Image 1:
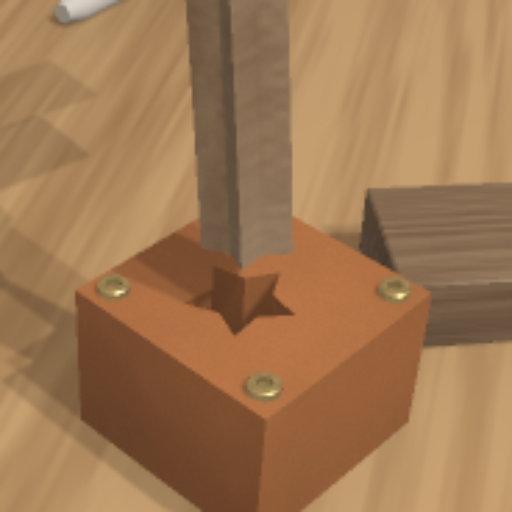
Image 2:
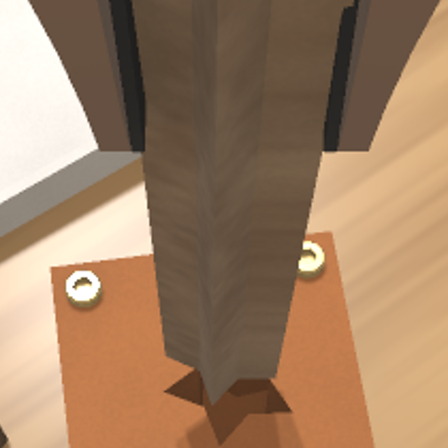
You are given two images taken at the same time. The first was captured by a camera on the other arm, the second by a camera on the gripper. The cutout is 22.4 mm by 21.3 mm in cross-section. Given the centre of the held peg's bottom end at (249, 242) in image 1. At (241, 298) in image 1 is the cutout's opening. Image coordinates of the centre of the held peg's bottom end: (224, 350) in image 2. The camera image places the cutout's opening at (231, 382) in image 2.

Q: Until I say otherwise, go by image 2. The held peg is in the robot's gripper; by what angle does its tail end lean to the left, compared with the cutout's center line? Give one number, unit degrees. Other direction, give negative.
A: -1
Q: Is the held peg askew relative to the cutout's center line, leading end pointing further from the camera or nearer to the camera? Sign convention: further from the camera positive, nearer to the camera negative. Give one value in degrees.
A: +5
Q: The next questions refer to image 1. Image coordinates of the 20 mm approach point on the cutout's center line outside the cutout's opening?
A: (246, 217)
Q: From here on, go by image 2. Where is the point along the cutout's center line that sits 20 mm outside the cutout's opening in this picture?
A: (231, 332)
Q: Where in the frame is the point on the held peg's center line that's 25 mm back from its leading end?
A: (227, 290)
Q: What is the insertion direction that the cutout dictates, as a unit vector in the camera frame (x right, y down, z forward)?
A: [0.00, 0.31, 0.95]
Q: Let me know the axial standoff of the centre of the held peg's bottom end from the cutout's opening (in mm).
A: 13 mm
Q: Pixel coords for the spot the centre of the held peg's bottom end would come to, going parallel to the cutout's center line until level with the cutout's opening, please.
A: (224, 383)
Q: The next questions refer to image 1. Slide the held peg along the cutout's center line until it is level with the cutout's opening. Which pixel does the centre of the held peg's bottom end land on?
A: (245, 295)
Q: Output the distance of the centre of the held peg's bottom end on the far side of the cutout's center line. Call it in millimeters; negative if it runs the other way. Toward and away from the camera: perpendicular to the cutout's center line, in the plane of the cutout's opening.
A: +1
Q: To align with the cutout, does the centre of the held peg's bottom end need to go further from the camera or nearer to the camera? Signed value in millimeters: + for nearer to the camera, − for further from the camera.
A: +1
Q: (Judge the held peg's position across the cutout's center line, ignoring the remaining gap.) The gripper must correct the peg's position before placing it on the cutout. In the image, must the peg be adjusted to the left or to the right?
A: To the left
